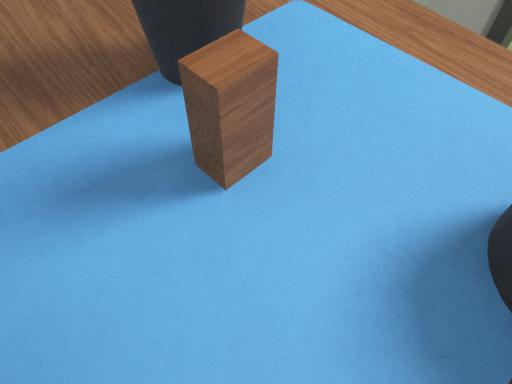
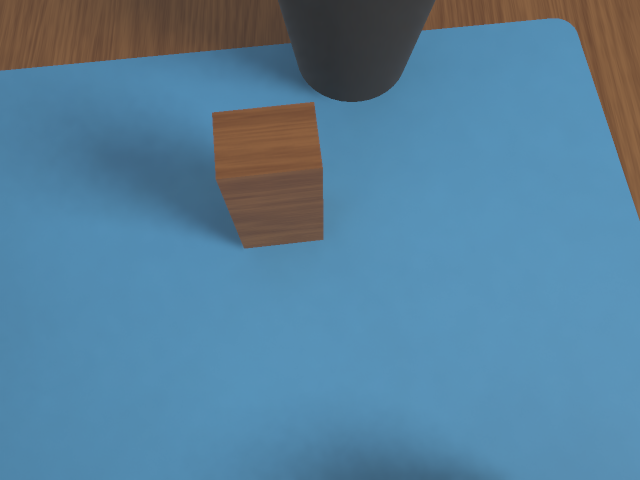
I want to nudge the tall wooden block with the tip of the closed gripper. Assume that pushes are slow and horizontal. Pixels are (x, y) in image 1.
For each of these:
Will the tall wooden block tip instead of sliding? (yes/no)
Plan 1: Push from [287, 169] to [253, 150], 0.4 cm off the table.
no
